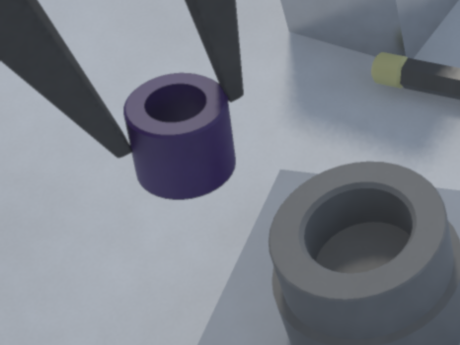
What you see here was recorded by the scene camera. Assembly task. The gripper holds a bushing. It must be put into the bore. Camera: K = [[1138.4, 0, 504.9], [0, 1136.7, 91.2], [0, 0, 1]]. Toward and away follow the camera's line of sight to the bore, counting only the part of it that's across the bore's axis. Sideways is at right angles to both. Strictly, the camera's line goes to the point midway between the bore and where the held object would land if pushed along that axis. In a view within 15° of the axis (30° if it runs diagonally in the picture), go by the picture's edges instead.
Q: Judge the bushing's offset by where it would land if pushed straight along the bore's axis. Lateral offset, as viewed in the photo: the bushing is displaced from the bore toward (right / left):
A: Left
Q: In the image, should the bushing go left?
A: No
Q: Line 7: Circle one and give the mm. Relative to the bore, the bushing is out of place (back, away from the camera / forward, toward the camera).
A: Back, away from the camera, 18.2 mm
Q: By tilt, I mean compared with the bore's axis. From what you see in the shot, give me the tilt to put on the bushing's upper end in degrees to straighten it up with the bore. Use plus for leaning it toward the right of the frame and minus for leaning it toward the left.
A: -8°
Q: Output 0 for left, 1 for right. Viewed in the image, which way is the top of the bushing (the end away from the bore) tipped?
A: 1
